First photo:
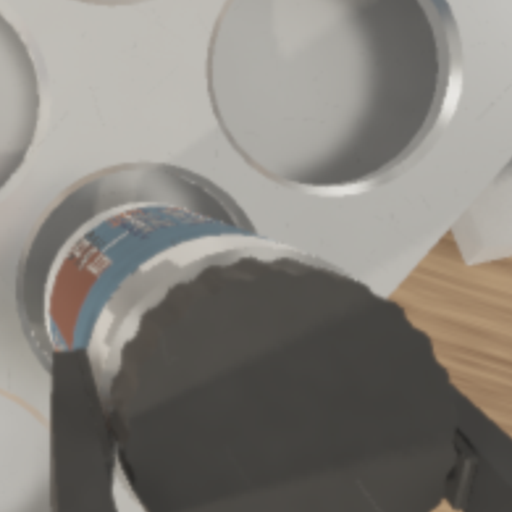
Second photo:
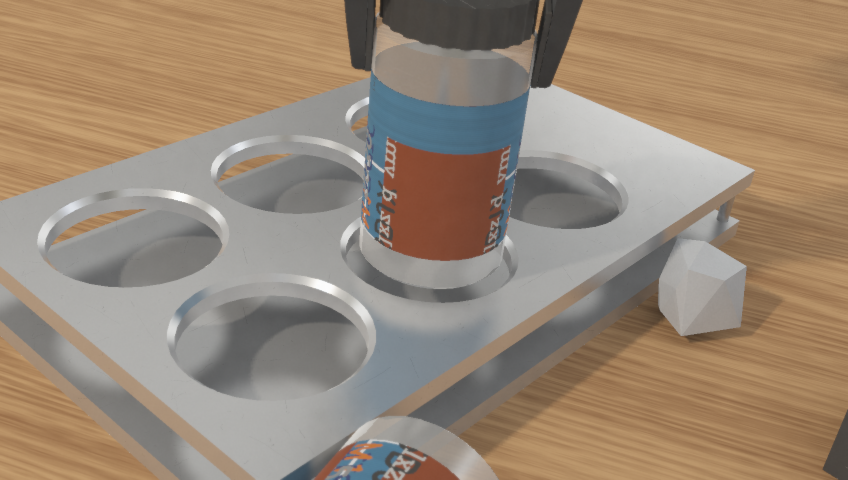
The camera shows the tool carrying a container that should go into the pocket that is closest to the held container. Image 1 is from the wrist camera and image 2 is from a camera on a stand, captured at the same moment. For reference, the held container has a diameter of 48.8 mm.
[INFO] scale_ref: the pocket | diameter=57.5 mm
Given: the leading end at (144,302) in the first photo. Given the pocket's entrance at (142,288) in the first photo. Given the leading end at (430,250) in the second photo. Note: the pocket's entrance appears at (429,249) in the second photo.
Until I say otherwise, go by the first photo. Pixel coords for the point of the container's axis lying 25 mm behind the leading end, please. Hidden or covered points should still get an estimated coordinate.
(170,325)
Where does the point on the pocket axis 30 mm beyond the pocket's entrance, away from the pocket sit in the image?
(173,314)
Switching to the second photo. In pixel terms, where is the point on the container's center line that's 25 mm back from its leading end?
(438,186)
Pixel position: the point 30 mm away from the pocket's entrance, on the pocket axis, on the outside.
(438,173)
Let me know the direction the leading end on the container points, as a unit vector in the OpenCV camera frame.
[-0.10, 0.84, 0.54]
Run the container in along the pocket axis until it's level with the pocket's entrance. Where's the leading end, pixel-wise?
(430,254)
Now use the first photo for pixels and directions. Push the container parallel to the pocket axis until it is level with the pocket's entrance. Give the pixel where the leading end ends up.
(143,301)
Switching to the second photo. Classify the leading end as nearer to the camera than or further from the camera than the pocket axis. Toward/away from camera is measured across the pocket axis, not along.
nearer
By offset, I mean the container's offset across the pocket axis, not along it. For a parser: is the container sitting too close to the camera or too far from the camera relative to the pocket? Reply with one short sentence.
It is too close to the camera.
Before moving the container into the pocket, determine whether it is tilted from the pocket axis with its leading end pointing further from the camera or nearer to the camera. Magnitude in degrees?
0.0°
